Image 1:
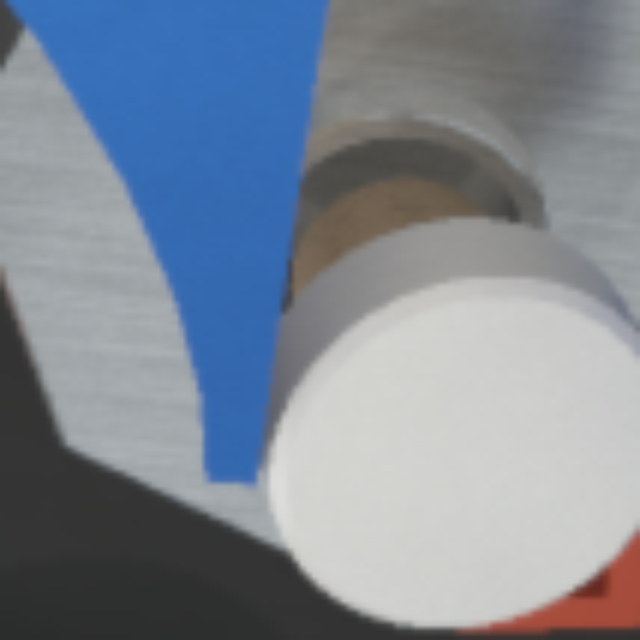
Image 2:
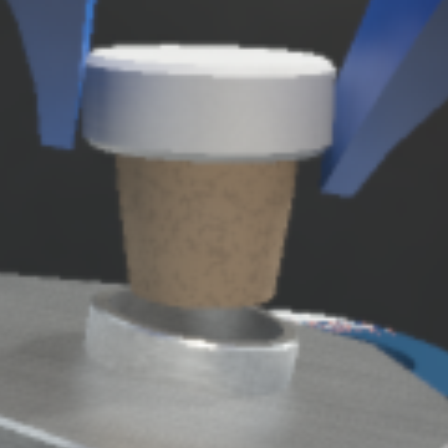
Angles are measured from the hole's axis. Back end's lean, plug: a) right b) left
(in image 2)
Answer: b

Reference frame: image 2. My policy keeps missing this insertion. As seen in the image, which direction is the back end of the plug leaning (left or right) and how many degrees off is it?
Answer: Left, 8 degrees

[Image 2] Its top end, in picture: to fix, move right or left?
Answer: right
